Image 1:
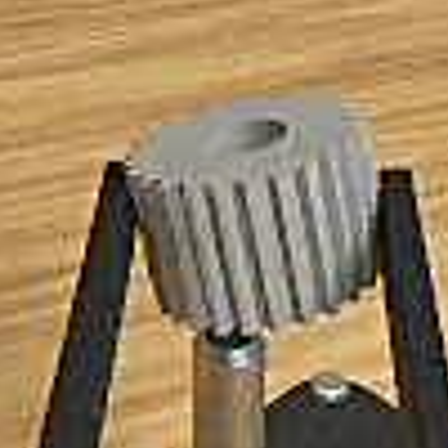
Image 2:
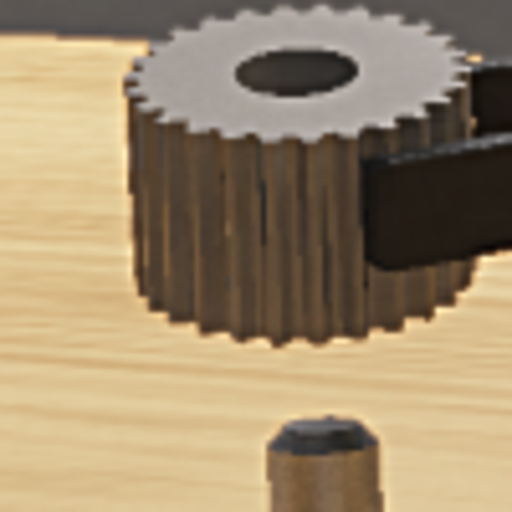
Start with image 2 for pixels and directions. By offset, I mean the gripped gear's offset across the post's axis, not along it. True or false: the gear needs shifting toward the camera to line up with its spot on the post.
True

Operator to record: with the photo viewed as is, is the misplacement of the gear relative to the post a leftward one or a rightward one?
Leftward

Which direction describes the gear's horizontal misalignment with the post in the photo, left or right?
Left

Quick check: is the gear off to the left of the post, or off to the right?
It's off to the left.

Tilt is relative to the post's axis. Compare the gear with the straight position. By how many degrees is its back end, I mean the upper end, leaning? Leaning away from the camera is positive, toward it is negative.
-14°

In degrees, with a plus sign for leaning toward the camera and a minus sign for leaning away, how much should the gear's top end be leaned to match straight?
-14°

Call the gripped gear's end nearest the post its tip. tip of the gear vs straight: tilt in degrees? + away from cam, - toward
+14°
